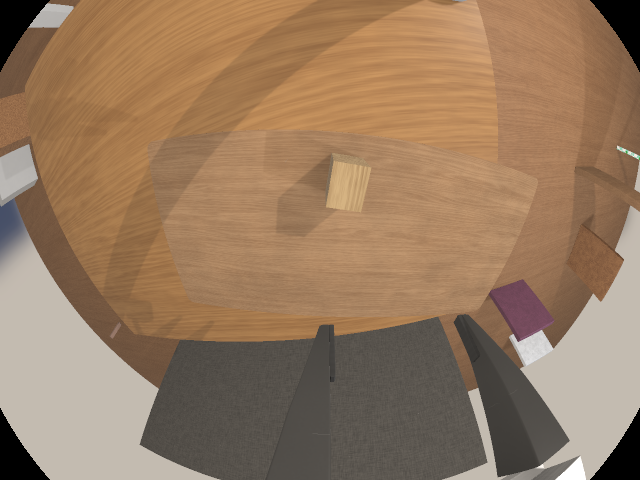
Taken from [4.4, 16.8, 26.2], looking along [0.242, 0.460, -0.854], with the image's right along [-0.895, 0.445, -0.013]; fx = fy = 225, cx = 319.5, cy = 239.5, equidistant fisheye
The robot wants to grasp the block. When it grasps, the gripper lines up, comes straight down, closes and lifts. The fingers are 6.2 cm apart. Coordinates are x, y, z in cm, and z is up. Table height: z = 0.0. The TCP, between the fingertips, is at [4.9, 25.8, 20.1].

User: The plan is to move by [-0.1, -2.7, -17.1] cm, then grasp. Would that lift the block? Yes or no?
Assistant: Yes
